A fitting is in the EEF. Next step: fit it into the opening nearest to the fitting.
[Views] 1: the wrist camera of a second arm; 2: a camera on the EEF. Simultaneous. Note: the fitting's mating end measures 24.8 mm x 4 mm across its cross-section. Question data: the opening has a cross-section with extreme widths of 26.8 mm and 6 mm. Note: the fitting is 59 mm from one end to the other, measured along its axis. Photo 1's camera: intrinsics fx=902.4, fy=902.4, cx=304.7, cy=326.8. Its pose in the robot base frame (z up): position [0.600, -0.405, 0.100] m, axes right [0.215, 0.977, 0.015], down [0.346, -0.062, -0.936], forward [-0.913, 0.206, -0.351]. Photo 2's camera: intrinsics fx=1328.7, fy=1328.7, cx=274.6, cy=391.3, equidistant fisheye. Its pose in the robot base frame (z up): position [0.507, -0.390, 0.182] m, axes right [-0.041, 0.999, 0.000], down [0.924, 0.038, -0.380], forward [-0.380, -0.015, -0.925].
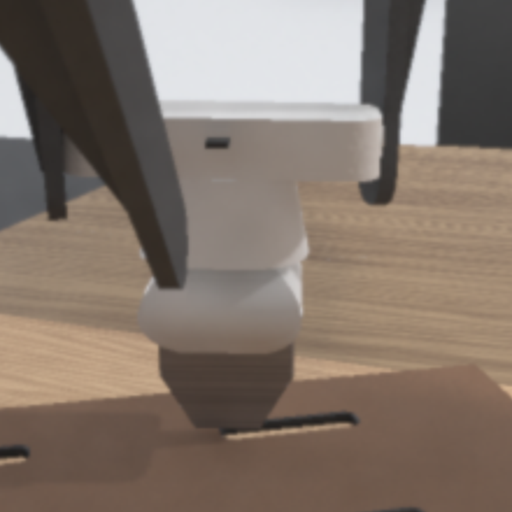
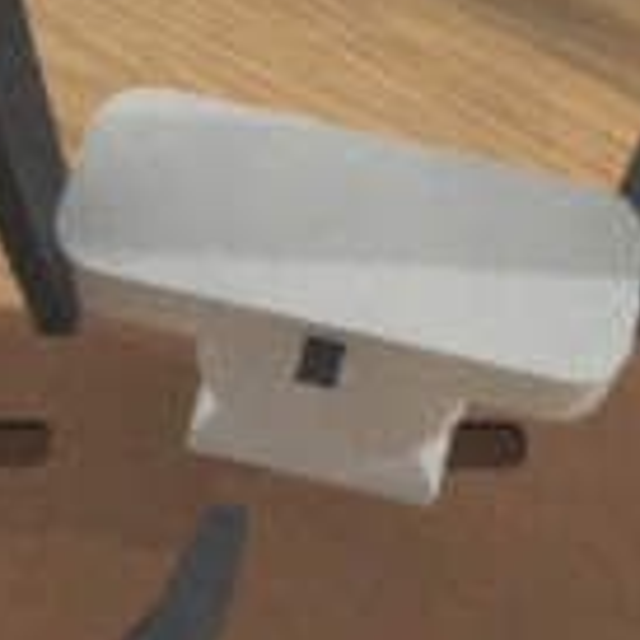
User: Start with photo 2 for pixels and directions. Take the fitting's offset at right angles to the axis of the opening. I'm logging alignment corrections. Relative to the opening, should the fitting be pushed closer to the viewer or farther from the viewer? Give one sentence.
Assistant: It should be pushed farther from the viewer.
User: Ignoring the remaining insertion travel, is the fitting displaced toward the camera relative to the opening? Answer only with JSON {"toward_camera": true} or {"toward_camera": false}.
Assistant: {"toward_camera": true}
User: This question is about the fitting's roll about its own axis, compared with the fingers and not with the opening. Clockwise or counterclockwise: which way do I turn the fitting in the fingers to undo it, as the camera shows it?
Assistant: counterclockwise
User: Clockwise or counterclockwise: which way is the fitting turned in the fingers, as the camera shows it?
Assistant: clockwise
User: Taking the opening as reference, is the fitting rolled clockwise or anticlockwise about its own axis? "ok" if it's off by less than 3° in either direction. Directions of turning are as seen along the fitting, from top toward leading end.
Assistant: clockwise
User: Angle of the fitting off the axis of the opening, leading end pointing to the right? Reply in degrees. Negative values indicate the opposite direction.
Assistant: 0
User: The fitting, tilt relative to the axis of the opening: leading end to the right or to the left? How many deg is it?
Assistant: 0°
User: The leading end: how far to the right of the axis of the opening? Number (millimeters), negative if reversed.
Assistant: -12.0
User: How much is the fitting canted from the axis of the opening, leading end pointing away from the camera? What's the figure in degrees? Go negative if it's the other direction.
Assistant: 1
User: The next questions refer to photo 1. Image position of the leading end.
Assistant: [227, 426]
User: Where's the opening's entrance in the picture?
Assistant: [290, 424]
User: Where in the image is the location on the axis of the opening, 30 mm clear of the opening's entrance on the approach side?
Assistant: [292, 276]
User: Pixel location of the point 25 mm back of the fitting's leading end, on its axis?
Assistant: [226, 302]
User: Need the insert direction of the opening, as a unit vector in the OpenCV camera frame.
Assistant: [-0.01, 0.94, 0.35]
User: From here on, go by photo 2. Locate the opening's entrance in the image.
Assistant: [423, 444]
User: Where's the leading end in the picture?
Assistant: [328, 444]
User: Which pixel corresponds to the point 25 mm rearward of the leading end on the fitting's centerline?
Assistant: [337, 371]
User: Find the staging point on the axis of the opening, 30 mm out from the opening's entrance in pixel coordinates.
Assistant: [451, 349]
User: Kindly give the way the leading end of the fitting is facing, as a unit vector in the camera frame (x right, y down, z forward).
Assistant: [0.00, 0.36, 0.93]
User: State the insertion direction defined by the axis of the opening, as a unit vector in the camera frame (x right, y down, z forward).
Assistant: [0.00, 0.38, 0.92]
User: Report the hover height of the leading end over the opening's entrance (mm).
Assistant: 1.3
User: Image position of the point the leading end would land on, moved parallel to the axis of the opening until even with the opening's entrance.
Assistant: [328, 447]
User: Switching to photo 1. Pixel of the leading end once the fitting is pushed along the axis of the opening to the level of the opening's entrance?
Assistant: [227, 432]
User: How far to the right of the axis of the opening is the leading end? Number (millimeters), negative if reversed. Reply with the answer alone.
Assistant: -12.0
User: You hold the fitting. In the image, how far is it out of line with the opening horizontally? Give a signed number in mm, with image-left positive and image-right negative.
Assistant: +12.0 mm
